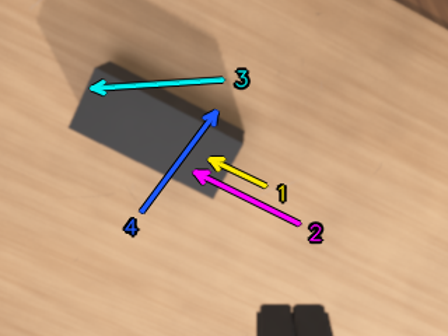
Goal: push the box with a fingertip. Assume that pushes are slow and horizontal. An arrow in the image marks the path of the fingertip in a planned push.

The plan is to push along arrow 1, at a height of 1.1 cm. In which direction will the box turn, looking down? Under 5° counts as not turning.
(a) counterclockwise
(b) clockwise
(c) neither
c
